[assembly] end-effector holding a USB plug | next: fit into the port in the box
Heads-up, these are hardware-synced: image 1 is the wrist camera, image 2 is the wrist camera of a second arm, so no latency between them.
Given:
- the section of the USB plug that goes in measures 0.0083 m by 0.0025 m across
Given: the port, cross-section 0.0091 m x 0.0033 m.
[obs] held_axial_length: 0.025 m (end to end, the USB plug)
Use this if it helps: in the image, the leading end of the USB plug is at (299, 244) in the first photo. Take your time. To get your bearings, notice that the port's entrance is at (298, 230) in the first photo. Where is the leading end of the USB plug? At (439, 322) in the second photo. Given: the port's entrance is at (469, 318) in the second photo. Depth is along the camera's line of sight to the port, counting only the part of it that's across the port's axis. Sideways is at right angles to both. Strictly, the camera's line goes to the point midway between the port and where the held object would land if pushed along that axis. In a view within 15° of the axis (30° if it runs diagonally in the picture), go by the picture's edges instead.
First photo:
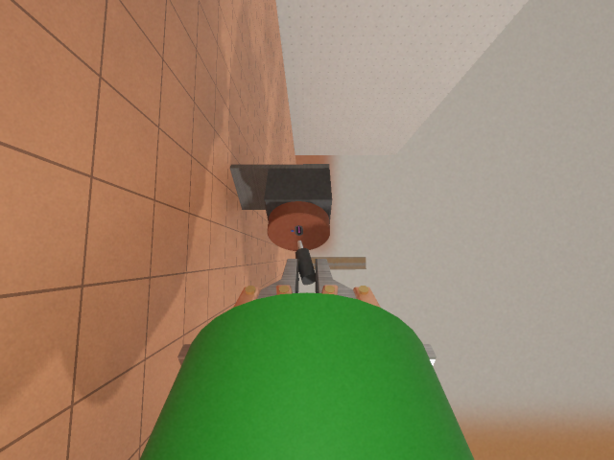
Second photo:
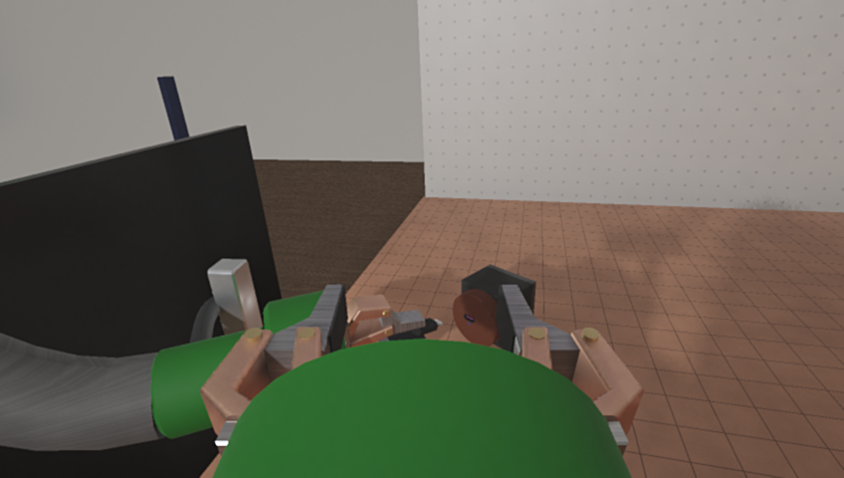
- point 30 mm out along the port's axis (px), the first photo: (298, 269)
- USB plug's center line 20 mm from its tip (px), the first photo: (307, 272)
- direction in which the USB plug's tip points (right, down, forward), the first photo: [-0.23, -0.75, 0.61]
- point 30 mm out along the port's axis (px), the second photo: (442, 335)
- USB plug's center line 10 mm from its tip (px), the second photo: (429, 325)
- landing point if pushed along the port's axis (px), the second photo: (456, 311)
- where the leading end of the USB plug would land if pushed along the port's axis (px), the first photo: (299, 218)

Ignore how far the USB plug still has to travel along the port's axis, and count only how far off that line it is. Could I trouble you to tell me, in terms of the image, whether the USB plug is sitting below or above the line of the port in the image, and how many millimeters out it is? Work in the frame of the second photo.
Above, 9.7 mm

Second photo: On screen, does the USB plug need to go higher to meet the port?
No

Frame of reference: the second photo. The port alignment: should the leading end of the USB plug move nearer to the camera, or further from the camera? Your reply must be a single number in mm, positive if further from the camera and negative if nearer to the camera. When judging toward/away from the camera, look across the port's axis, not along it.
-8.1

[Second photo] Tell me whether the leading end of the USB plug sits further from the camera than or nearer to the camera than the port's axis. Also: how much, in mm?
further, 8.1 mm

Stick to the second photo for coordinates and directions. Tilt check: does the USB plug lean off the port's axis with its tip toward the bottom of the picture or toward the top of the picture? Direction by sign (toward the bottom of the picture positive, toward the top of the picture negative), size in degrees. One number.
10

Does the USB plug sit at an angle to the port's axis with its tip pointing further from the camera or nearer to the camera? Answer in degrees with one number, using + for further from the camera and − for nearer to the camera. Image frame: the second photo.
9

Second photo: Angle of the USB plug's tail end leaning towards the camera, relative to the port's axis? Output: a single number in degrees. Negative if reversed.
9
